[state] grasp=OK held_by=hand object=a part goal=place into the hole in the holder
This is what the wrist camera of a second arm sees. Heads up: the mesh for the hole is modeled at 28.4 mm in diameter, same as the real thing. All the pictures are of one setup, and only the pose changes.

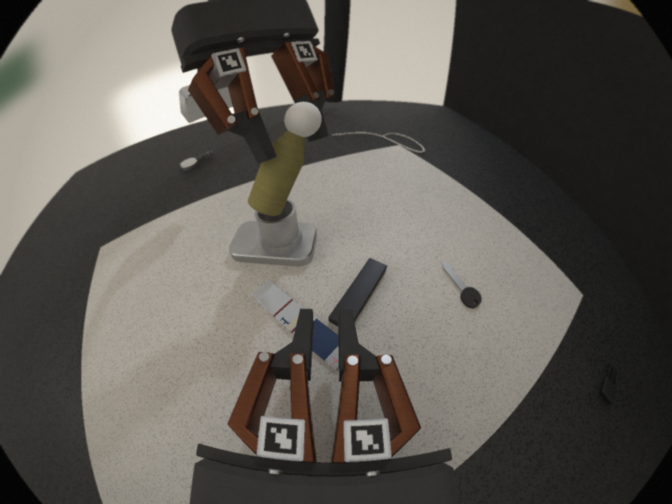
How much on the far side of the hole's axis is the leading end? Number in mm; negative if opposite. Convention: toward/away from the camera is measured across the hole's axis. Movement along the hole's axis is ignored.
-4.9
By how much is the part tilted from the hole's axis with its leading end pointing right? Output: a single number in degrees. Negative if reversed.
-32
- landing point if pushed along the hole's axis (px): (266, 215)
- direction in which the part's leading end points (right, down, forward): [-0.46, 0.77, 0.44]
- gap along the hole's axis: 8.9 mm

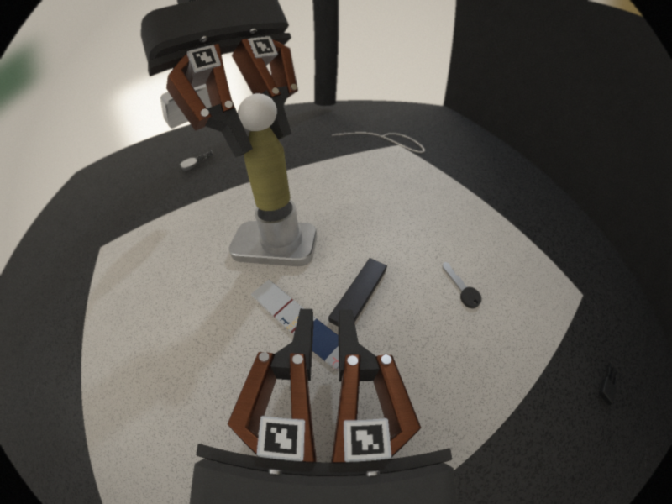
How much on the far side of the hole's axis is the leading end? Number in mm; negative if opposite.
0.0
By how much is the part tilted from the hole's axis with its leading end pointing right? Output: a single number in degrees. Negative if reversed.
0
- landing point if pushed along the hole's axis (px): (274, 209)
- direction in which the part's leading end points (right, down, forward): [0.01, 0.67, 0.74]
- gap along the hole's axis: 9.0 mm

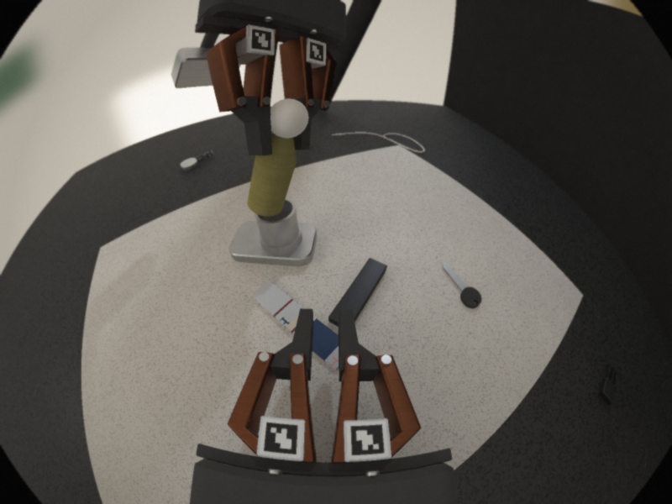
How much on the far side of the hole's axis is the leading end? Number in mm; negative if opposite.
-3.2
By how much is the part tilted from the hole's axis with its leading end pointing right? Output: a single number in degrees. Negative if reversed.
-20
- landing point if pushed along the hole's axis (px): (267, 214)
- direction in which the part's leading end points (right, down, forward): [-0.36, 0.63, 0.69]
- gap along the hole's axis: 9.2 mm
